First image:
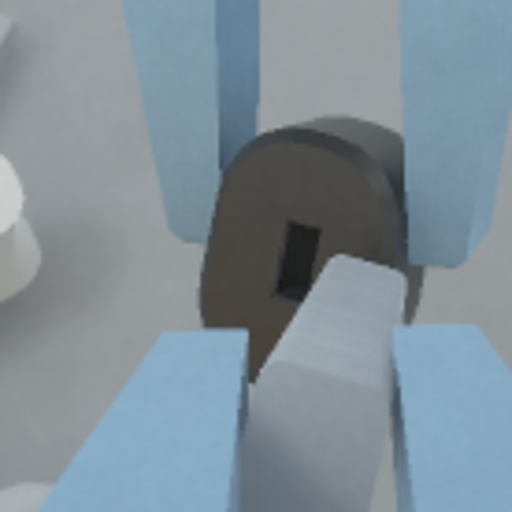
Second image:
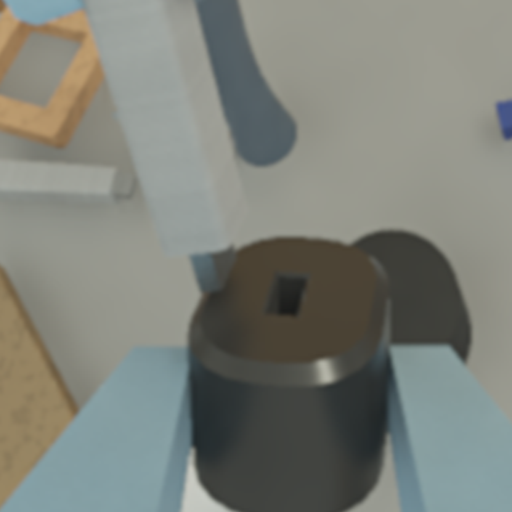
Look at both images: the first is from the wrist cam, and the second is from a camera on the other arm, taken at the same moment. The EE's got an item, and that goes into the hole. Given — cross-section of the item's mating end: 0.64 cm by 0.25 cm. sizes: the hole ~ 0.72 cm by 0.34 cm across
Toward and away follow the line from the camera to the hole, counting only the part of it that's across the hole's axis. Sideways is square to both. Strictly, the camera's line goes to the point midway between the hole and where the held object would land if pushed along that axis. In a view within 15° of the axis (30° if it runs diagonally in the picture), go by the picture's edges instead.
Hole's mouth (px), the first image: [297, 263]
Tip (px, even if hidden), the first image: [362, 296]
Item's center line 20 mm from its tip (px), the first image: [345, 348]
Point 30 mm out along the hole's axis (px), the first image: [174, 328]
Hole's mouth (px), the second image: [286, 293]
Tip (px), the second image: [219, 274]
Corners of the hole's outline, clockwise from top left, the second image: [277, 273], [307, 275], [296, 314], [264, 311]
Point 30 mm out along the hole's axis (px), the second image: [278, 25]
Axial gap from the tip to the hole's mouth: 1 mm
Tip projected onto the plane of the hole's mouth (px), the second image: [219, 282]
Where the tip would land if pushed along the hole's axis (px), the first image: [365, 294]

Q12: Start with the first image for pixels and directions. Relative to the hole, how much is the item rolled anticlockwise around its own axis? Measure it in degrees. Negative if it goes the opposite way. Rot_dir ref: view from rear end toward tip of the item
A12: -3

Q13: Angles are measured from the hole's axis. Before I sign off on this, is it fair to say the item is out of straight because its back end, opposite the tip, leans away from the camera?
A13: No

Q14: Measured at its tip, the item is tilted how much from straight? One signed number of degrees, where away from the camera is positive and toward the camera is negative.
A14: +11°

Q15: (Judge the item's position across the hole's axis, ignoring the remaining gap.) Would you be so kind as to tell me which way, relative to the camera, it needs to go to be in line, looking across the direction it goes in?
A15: Away from the camera

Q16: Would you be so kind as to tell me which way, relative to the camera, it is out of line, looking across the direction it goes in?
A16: Toward the camera

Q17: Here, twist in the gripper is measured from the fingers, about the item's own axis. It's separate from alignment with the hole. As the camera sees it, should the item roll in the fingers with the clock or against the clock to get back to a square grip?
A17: against the clock

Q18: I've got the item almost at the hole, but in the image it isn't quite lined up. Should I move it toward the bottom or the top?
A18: top

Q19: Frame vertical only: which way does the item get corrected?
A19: Toward the top

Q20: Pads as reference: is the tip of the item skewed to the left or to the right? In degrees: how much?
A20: 6° right

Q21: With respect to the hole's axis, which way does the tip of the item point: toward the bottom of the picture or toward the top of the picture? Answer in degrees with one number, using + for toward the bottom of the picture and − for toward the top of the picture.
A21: -7

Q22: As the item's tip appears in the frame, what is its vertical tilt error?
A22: Tip tilted up
